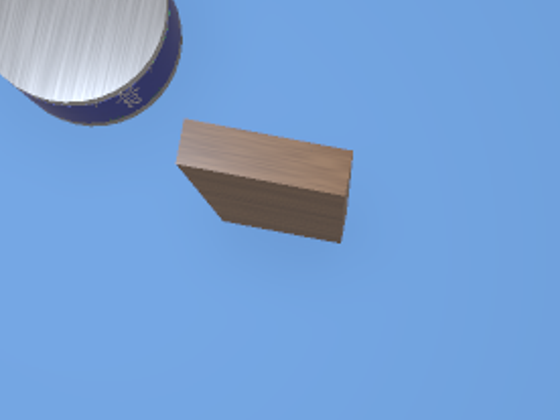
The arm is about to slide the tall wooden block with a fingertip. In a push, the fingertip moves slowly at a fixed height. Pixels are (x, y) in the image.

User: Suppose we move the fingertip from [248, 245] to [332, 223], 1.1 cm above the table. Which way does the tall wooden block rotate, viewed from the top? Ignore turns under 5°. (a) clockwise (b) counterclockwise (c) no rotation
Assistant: b
